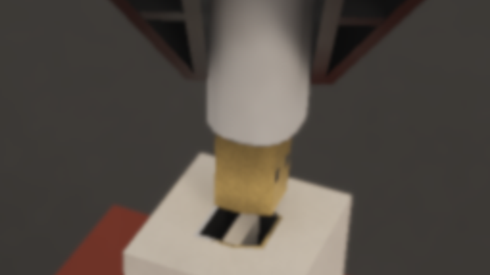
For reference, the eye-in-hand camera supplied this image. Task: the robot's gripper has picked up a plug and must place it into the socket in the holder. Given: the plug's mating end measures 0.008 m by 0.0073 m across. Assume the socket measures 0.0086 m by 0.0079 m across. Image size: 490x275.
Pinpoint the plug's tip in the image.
(252,196)
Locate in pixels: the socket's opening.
(241,223)
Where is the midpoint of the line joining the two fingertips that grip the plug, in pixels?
(260,60)
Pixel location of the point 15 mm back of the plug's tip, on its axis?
(257,97)
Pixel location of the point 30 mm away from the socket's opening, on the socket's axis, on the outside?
(248,13)
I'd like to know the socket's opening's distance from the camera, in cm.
14.1 cm
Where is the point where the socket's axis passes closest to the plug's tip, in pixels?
(241,213)
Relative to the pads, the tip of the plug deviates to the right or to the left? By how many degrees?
1 deg left
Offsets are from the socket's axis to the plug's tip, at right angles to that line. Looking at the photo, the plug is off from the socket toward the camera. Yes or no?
No
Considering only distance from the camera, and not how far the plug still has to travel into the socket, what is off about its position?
It is too far from the camera
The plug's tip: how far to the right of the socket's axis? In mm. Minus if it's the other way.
+1
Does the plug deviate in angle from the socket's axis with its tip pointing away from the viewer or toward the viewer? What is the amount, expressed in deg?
1 deg toward
